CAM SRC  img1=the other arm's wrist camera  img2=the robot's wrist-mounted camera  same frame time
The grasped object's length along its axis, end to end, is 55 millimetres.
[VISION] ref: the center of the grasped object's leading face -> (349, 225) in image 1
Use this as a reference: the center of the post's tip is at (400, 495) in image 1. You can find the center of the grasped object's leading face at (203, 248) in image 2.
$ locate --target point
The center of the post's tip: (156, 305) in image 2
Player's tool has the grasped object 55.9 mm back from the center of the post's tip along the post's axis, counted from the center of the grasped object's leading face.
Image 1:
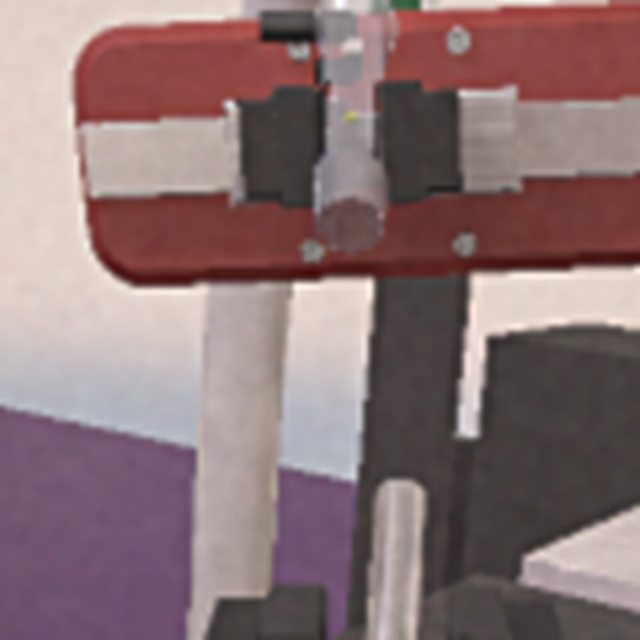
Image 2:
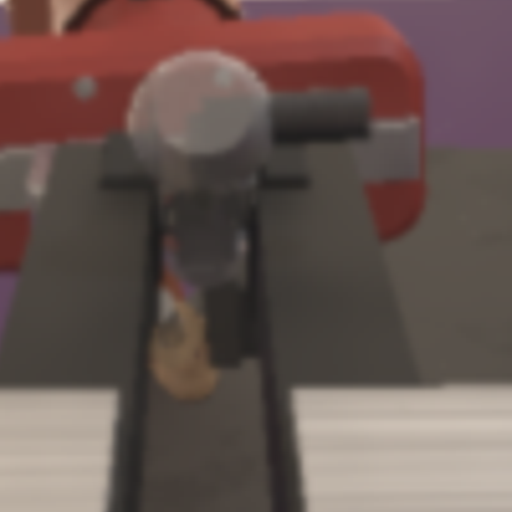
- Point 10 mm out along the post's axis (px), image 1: (404, 437)
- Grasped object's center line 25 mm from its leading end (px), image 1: (352, 120)
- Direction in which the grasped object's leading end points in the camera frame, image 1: [0.01, 0.82, -0.58]
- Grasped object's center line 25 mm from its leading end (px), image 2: (203, 195)
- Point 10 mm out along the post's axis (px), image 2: (151, 295)
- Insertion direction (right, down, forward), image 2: [0.01, 0.22, 0.97]
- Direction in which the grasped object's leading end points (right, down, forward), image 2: [-0.03, 0.27, 0.96]
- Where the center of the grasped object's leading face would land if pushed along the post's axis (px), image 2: (218, 313)
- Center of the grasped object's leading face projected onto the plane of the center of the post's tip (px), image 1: (318, 504)
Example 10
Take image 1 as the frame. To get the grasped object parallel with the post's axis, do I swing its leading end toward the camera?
Yes
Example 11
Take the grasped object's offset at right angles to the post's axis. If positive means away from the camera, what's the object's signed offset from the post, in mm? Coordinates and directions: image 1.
+3.0 mm
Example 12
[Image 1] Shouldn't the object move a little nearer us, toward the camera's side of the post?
Yes
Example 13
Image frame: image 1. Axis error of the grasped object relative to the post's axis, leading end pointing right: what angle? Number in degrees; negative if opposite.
3
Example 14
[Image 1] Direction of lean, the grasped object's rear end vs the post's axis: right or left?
Left
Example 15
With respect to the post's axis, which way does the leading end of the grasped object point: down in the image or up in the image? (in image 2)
Down
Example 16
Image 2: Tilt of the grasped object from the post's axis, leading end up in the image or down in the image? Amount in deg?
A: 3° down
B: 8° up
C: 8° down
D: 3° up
A
